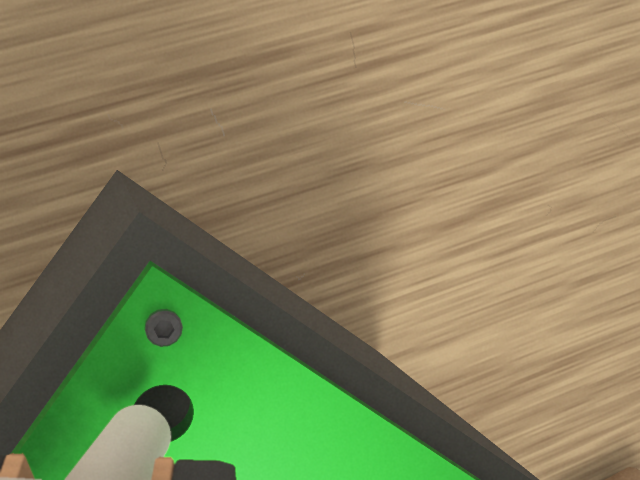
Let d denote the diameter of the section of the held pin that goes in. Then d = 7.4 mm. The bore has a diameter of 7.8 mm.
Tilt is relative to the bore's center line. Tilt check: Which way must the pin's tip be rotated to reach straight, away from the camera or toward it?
The tip must be rotated 4° toward the camera.

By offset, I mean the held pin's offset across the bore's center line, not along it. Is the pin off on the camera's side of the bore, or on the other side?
the camera's side

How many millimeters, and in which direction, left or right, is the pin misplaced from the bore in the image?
3.2 mm, left

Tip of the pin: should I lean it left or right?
Left.
